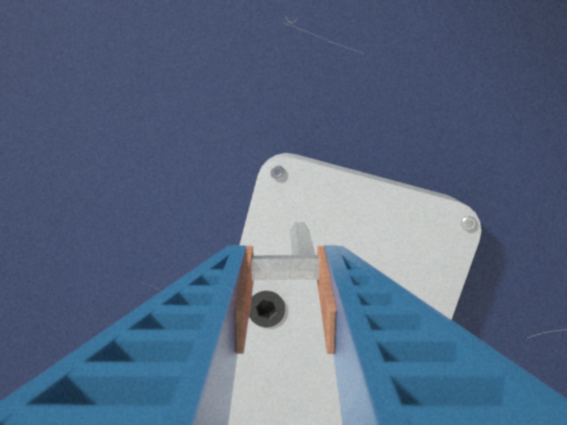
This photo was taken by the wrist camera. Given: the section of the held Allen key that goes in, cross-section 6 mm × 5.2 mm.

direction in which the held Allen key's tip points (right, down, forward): [-0.01, -0.21, 0.98]
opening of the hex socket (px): [266, 309]
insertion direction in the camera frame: [-0.01, -0.21, 0.98]
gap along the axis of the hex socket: 8.4 mm
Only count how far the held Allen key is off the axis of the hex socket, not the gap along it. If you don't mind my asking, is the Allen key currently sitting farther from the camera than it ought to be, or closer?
closer
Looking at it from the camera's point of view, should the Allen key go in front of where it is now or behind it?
behind
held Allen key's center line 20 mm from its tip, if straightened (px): [302, 248]
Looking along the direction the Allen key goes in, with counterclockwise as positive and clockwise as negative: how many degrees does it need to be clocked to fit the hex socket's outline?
-15°
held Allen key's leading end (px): [299, 230]
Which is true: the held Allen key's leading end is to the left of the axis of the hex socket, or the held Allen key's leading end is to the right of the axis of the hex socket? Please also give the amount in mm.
right, 11.2 mm
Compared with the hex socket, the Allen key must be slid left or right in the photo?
Left
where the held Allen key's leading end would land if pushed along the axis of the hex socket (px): [298, 223]
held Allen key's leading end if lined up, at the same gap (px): [265, 320]
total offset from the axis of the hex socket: 30.7 mm
